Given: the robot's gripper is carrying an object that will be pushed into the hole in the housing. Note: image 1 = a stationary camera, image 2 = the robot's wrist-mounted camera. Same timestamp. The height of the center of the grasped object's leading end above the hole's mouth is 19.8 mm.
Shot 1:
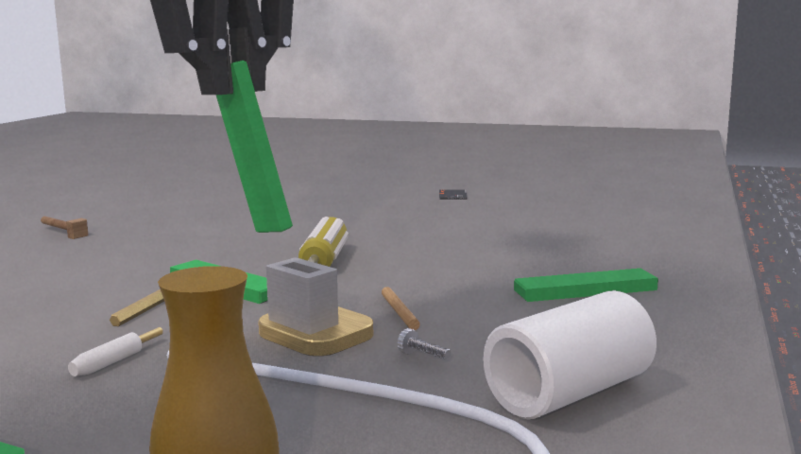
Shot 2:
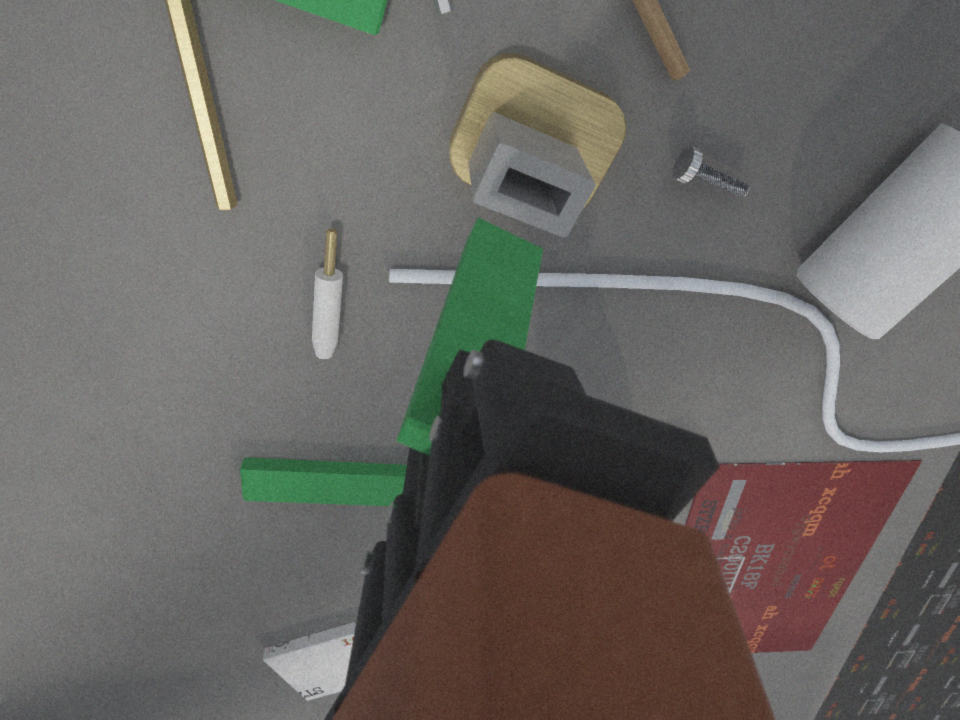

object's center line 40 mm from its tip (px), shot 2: (483, 324)
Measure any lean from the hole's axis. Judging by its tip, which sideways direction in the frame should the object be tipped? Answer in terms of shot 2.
Left
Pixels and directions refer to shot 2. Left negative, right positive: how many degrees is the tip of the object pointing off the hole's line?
13.5°
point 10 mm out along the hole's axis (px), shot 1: (300, 248)
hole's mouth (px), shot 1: (301, 267)
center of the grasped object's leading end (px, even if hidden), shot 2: (505, 241)
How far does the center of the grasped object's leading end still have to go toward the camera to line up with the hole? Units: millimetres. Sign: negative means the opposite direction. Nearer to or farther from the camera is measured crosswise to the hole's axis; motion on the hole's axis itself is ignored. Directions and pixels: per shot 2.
3
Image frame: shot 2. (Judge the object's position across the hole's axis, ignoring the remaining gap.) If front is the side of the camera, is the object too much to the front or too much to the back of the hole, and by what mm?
Too much to the back, 3 mm.
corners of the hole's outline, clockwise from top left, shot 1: (281, 265), (293, 261), (321, 269), (308, 273)
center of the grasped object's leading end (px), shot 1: (274, 230)
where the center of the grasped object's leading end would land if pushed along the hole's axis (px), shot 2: (499, 212)
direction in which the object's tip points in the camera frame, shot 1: [0.24, 0.95, 0.21]
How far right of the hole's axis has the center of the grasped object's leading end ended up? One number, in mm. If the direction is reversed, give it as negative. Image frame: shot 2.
-12
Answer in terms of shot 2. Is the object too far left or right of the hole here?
left
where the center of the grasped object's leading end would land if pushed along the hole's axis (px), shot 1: (276, 269)
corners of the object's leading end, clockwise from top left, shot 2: (480, 219), (538, 248), (529, 263), (472, 235)
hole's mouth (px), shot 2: (534, 192)
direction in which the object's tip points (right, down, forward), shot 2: [0.16, -0.63, 0.76]
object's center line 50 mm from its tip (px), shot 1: (246, 131)
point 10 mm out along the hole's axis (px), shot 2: (538, 206)
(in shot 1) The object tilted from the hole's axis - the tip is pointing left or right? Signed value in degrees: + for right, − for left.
13.1
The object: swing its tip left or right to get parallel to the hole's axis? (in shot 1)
left
